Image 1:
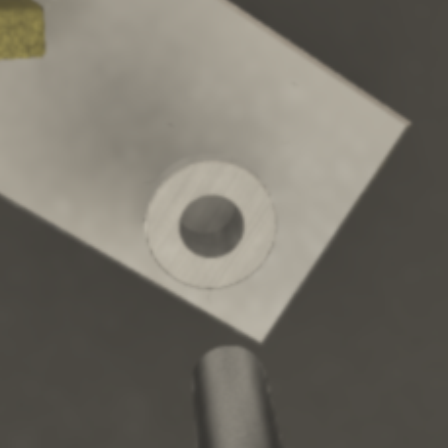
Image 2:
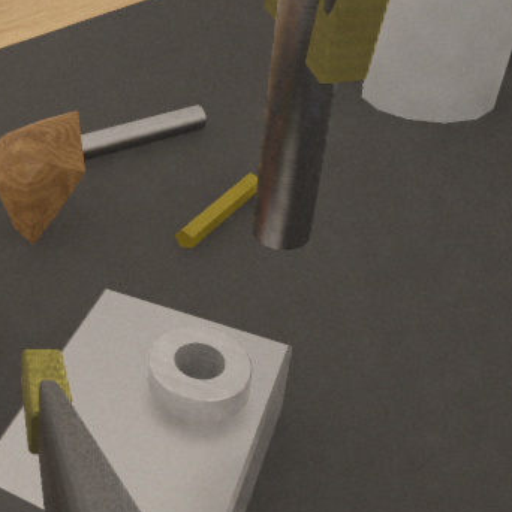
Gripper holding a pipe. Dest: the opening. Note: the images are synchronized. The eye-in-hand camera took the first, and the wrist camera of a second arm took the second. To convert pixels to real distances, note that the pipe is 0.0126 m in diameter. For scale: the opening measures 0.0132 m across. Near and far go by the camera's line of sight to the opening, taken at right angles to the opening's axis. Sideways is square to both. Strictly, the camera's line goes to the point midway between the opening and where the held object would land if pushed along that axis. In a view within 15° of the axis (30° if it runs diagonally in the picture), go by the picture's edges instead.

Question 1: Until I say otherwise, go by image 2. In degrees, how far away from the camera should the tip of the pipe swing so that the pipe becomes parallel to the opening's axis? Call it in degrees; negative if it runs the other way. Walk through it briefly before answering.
If it were straight, the pipe would be seen about 55° from end-on
It's seen about 52° from end-on
Its rear end leans 55 - 52 = 3° nearer to the camera, so its tip points further from the camera
=> -3
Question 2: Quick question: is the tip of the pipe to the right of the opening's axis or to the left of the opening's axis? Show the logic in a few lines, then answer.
Tip at [280, 232], opening at [199, 360]
Gap along the axis ≈ 40.7 mm
Pushed straight in, it lands at [262, 356]
Its miss has a component of 61.9 px to the right
Scale that way ≈ 4.05 px/mm
Offset = 61.9 / 4.05 = 15.3 mm
=> right
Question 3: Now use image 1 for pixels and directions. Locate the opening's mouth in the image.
[211, 226]
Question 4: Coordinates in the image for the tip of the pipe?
[229, 381]
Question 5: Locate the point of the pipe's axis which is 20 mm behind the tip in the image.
[236, 429]
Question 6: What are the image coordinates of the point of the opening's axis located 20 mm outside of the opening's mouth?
[220, 254]
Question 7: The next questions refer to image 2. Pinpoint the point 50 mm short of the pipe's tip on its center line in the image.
[309, 30]
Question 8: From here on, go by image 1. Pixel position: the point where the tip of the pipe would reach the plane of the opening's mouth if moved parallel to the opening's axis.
[210, 304]
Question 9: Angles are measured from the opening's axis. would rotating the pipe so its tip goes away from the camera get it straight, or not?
no
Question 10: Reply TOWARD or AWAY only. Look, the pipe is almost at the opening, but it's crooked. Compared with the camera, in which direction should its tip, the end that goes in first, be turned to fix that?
TOWARD
